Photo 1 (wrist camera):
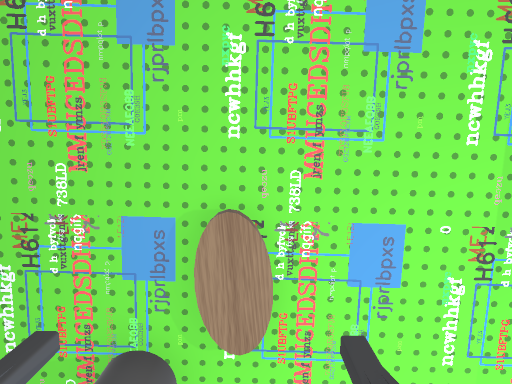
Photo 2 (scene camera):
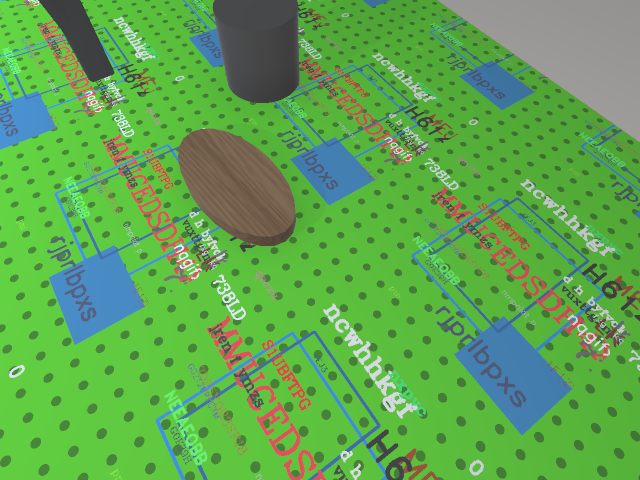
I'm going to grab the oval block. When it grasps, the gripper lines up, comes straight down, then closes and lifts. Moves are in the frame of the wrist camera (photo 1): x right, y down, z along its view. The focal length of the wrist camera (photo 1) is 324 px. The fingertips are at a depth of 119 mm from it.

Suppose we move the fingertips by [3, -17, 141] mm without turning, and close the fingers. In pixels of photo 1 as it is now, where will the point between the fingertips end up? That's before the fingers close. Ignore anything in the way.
[233, 239]

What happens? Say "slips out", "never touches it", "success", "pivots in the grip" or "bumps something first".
success

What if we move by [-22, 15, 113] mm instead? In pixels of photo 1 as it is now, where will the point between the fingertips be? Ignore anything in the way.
[197, 290]

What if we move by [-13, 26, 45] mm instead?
[190, 351]

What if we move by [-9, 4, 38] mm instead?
[195, 314]

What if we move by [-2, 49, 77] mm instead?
[219, 364]

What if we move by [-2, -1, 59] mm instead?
[215, 290]

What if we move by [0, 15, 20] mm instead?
[207, 357]
